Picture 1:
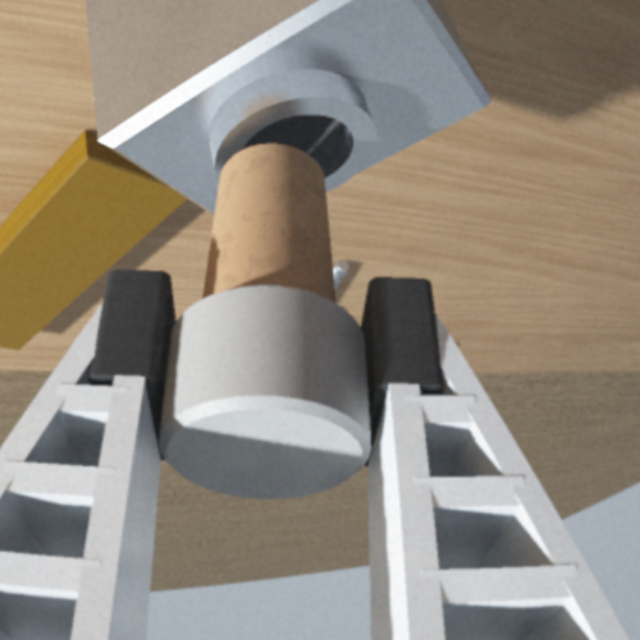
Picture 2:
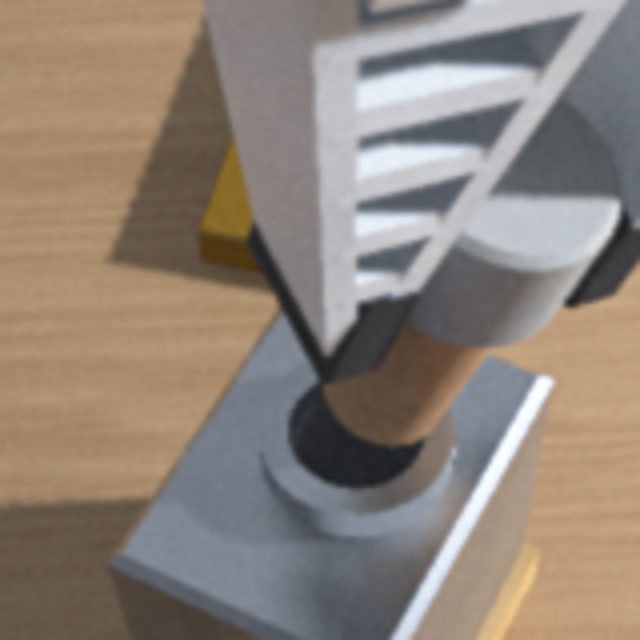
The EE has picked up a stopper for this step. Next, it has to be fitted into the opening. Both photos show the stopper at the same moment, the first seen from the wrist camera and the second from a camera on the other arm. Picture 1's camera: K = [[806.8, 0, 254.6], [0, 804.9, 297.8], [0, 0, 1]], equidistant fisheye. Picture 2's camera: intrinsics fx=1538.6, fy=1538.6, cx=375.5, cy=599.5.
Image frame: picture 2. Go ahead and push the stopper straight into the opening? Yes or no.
No. Swing the stopper's tail end 16° left and 3° away from the camera, pivoting on its tip. Shift the stopper 3.5 mm left and 3.3 mm towards the camera. Then guide it straight in.
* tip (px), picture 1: (272, 183)
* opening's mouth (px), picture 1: (296, 153)
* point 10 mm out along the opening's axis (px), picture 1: (311, 206)
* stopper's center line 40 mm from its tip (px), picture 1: (265, 413)
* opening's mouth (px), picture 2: (356, 429)
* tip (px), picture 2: (383, 390)
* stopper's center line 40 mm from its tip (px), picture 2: (492, 198)
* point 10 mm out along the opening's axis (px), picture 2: (356, 385)
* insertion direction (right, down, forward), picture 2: [0.00, 0.44, 0.90]
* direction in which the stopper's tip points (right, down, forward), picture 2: [-0.28, 0.38, 0.88]
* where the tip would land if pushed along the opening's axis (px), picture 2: (383, 407)
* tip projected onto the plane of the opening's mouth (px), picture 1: (267, 163)
